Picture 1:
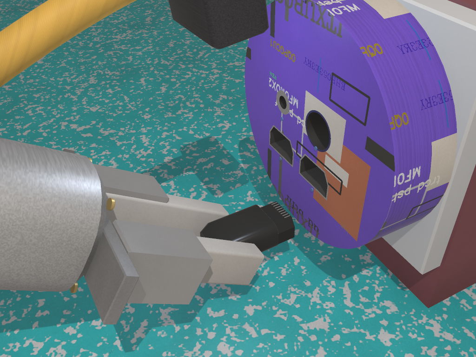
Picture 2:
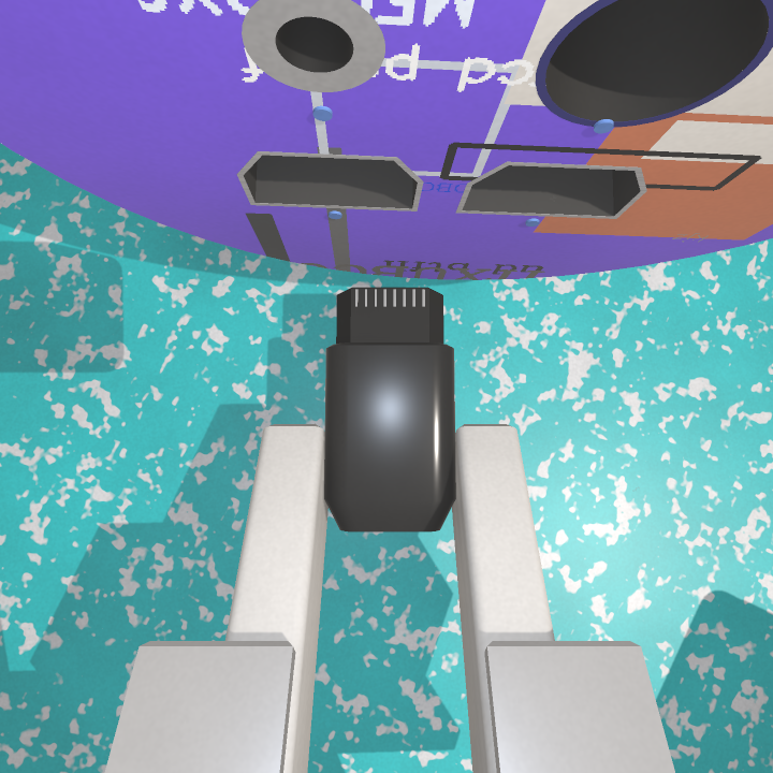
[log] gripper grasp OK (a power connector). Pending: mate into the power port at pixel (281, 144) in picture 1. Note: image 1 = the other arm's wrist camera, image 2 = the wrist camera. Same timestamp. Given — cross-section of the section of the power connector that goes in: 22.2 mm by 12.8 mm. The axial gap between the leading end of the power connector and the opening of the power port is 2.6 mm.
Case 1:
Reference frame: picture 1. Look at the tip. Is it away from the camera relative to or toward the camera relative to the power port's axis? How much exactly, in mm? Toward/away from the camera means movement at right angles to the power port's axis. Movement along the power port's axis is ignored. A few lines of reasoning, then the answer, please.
Picture 1: tip at (283, 217), power port at (281, 144)
Picture 2: tip at (390, 295), power port at (331, 183)
Let g be the gap along the axis, d the offset away from picture 1's camera, and s the offset downward in picture 1
s ≈ 38.0 mm
In picture 1 it looks 11.2 mm out along the axis: 0.89 g + 0.45 d - 0.04 s = 11.2
In picture 2 it looks 13.0 mm across the axis (right is positive): -0.66 d + 0.75 s = 13.0
Solving: g = 2.4 mm, d = 23.5 mm
=> 23.5 mm away
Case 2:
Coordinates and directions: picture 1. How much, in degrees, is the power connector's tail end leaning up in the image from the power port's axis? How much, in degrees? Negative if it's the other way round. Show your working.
Tip at (283, 217)
30 mm back along its center line: (237, 236)
If it were straight, that would be at (236, 235)
The difference has a component of 0.9 px down in the image
At about 1.84 px/mm, that's 0.9 / 1.84 = 0.5 mm
Its tail end leans asin(0.5 / 30) = 1° that way, so its tip points up in the image
=> -1
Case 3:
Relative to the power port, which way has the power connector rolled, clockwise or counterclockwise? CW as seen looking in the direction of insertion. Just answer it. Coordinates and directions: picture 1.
counterclockwise
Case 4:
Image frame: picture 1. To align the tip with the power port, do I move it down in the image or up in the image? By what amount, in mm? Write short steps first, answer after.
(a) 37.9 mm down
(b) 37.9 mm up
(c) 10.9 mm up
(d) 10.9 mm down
Tip at (283, 217), power port at (281, 144)
Gap along the axis ≈ 2.6 mm
Pushed straight in, it lands at (287, 215)
Its miss has a component of 69.4 px down in the image
Scale that way ≈ 1.83 px/mm
Offset = 69.4 / 1.83 = 37.9 mm
=> b
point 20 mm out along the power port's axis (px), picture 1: (247, 155)
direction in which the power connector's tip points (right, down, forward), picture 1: [0.88, -0.32, 0.36]
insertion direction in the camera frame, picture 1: [0.89, -0.31, 0.35]
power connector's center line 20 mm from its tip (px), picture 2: (390, 390)
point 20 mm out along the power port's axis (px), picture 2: (326, 332)
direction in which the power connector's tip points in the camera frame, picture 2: [0.00, -0.99, 0.11]
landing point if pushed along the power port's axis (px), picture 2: (390, 284)
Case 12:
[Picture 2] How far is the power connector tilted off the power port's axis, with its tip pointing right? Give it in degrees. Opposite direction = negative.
-1
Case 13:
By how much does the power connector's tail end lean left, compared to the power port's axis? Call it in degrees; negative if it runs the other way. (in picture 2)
-1
